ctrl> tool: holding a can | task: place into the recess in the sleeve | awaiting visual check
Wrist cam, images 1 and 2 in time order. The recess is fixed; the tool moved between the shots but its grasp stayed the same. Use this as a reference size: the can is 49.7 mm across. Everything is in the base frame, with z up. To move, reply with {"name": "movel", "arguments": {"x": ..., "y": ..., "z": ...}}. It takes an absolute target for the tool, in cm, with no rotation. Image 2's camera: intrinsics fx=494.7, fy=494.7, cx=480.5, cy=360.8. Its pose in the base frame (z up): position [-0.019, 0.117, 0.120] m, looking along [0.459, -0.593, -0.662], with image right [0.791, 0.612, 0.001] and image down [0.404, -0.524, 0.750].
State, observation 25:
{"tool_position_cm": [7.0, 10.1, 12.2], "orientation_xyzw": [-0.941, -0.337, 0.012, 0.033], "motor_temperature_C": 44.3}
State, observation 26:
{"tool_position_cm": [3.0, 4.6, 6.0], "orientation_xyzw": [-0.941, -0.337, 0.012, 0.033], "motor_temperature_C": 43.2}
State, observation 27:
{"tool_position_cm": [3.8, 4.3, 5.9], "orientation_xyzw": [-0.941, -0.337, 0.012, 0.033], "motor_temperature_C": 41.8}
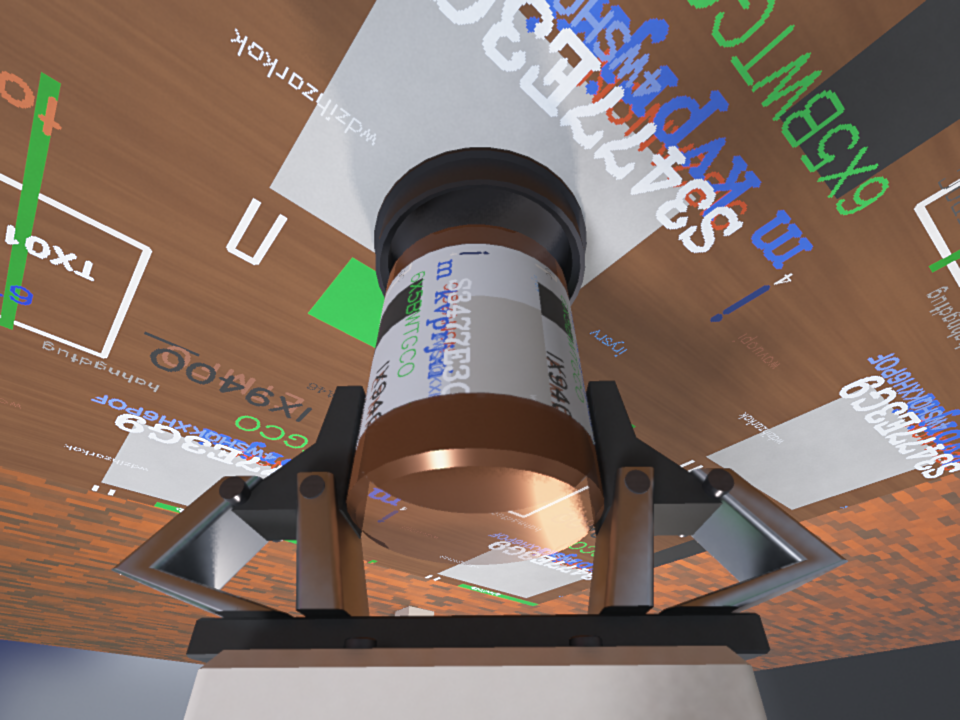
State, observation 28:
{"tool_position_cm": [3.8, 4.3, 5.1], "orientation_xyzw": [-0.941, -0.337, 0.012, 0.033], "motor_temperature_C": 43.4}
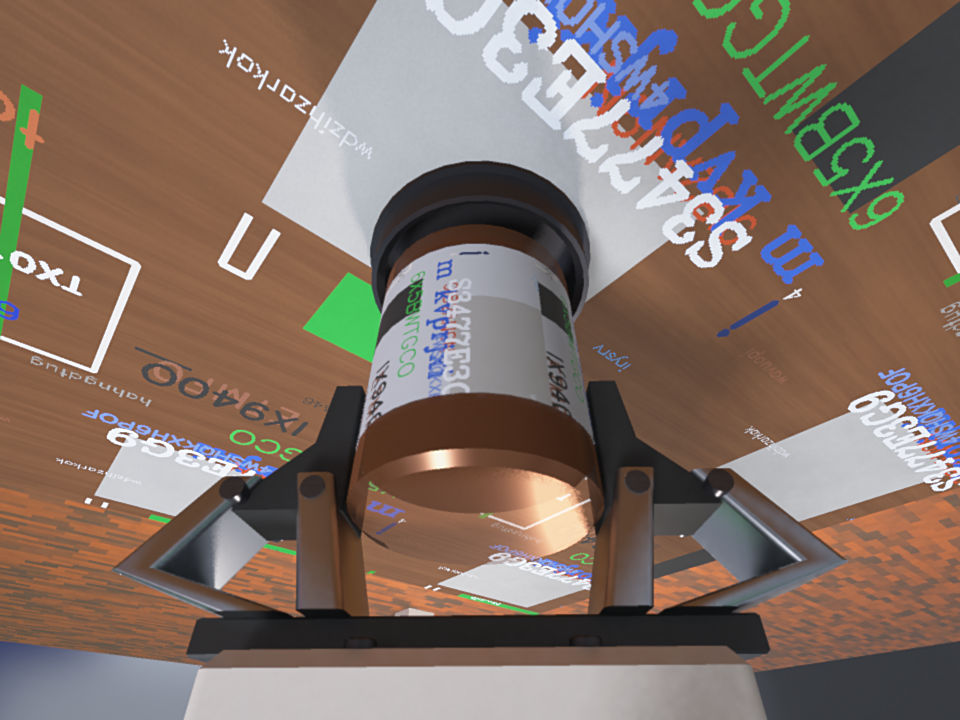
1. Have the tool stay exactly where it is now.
{"name": "movel", "arguments": {"x": 3.8, "y": 4.3, "z": 5.1}}
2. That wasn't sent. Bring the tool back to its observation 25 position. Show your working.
Now at [3.8, 4.3, 5.1]
Move by [3.2, 5.8, 7.1]
x: 3.8 + 3.2 = 7.0
y: 4.3 + 5.8 = 10.1
z: 5.1 + 7.1 = 12.2
Answer: {"name": "movel", "arguments": {"x": 7.0, "y": 10.1, "z": 12.2}}
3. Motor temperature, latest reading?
43.4 C
